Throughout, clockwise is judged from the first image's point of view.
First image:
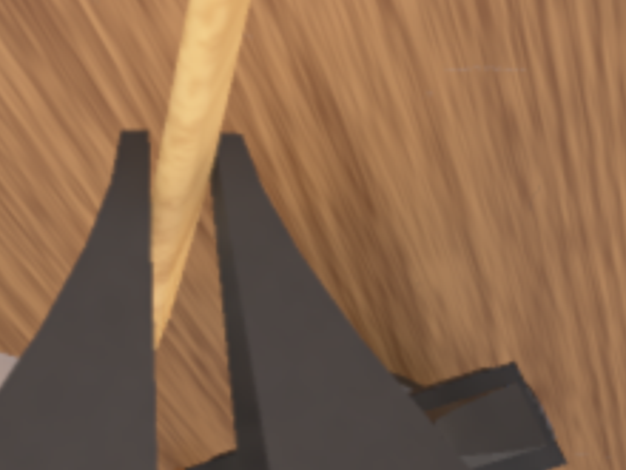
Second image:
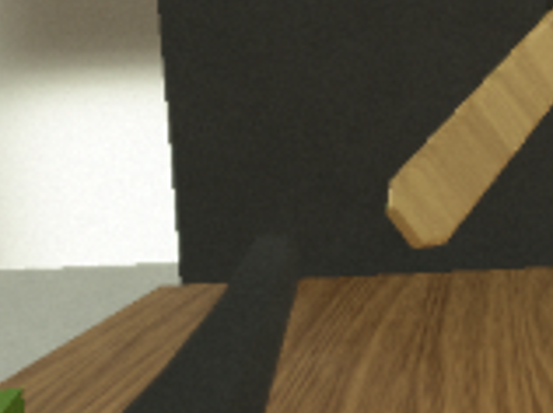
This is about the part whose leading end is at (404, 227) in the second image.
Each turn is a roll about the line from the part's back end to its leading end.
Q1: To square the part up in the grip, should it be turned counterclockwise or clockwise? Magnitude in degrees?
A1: 23.9° counterclockwise
